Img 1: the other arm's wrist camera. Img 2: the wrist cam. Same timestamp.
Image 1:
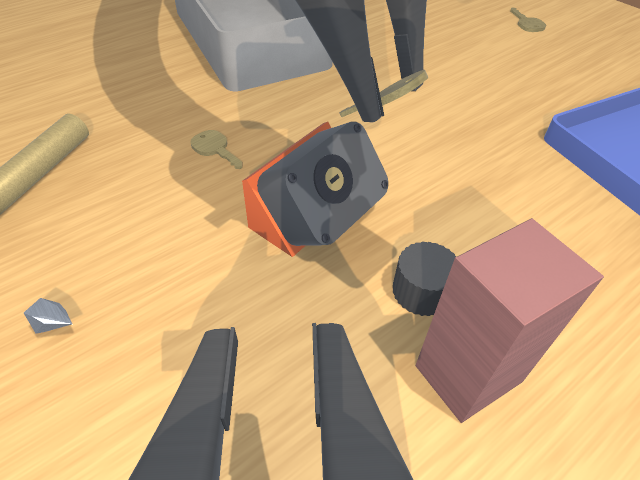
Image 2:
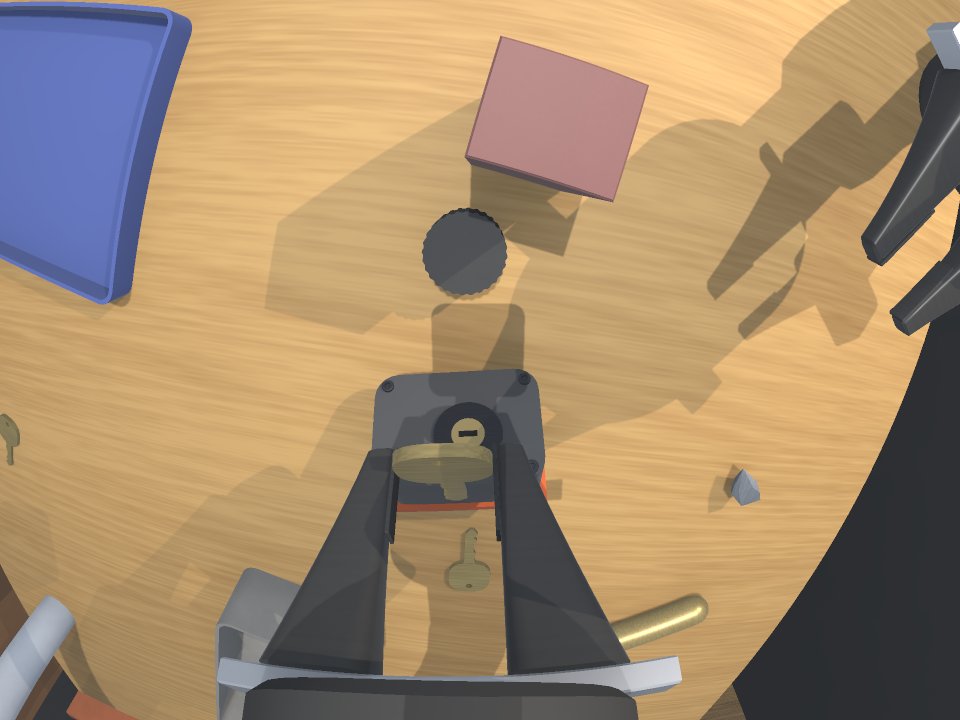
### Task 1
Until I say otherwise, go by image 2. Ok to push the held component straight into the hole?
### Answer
Not yet. Tilt the held component's tail end 3 deg to the far side, pivoting on its tip. Shift the held component 9.3 mm right and 30.7 mm to the far side. Then push it straight in.
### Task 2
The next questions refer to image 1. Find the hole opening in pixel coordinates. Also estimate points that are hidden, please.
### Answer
(334, 179)
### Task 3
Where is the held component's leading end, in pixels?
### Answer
(341, 113)
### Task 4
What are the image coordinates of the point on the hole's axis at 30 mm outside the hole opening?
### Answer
(373, 171)
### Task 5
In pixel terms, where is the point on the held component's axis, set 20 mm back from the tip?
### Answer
(369, 101)
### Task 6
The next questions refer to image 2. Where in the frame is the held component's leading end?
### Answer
(456, 497)
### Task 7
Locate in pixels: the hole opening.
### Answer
(467, 433)
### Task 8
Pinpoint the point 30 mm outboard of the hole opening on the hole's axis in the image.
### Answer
(461, 399)
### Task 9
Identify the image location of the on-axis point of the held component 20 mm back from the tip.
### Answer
(450, 482)
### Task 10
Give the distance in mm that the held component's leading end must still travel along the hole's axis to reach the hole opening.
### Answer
24.8 mm
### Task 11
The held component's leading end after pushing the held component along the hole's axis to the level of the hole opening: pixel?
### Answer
(463, 514)
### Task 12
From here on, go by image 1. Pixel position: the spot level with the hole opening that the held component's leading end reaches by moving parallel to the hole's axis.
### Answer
(310, 124)
